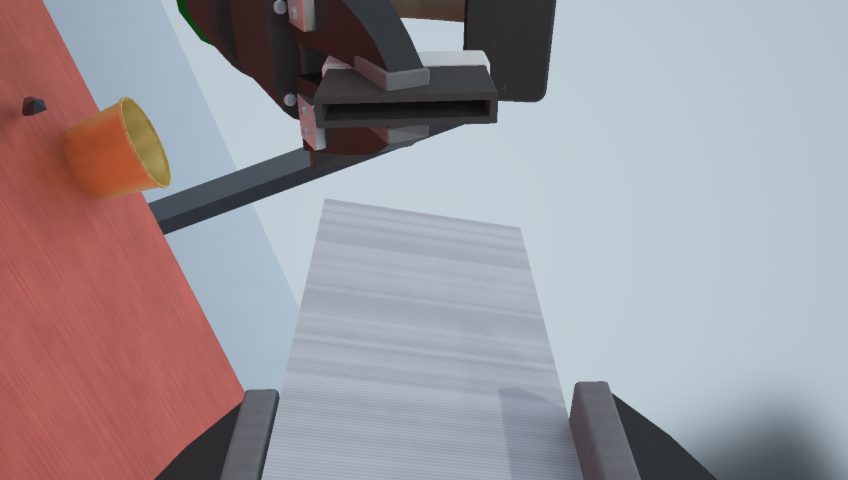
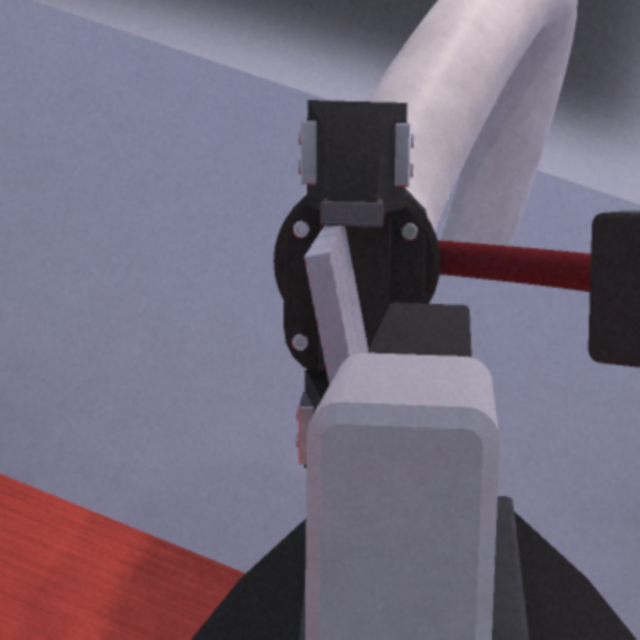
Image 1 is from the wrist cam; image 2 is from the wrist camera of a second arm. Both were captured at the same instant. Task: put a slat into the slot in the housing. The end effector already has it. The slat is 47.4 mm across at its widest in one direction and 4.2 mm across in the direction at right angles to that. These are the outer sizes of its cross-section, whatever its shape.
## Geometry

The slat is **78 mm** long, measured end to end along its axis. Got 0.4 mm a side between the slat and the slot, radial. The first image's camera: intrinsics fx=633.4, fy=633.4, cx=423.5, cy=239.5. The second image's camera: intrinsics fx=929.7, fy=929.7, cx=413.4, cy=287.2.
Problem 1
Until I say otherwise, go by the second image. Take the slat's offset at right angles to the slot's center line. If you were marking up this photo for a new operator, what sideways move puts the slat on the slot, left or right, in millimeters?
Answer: Right, 15 mm
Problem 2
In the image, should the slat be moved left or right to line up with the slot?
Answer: Right
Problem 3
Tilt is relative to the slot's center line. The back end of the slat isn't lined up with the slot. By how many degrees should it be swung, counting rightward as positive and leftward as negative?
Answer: +5°
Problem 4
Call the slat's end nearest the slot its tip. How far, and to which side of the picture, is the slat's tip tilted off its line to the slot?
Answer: 5° to the right
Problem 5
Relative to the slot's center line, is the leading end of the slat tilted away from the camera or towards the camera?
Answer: Towards
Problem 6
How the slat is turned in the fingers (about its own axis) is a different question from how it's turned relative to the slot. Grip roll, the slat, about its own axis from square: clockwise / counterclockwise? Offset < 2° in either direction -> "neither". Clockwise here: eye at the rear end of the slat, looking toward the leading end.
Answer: Clockwise
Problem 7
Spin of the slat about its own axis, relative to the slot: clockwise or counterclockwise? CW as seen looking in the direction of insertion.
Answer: Clockwise
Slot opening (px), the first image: (406, 110)
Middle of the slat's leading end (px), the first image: (422, 219)
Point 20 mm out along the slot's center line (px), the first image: (406, 133)
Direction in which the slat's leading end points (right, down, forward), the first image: [-0.01, -0.56, 0.83]
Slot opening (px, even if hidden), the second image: (423, 522)
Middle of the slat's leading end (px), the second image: (344, 397)
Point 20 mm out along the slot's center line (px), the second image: (429, 465)
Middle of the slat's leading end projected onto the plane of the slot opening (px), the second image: (301, 489)
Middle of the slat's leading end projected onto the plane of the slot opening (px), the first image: (419, 157)
